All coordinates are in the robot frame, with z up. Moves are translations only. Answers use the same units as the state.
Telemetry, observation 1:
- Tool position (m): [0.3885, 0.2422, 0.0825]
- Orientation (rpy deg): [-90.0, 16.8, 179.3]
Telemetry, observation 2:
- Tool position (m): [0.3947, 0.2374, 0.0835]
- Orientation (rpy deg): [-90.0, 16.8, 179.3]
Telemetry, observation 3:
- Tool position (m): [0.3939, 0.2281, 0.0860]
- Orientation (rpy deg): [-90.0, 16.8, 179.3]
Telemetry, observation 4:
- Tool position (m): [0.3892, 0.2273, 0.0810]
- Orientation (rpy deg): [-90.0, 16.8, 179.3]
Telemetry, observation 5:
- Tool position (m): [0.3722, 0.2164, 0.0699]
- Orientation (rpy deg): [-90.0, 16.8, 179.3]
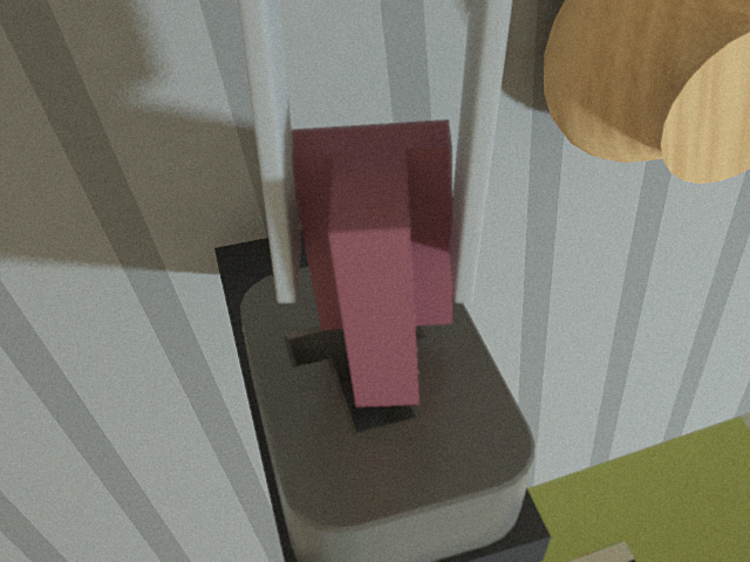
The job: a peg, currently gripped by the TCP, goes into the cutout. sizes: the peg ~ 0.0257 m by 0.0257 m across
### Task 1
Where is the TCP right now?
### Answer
[0.3722, 0.2164, 0.0699]
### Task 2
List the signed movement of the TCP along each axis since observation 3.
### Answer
[-0.0217, -0.0117, -0.0161]
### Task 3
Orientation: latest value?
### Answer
[-90.0, 16.8, 179.3]
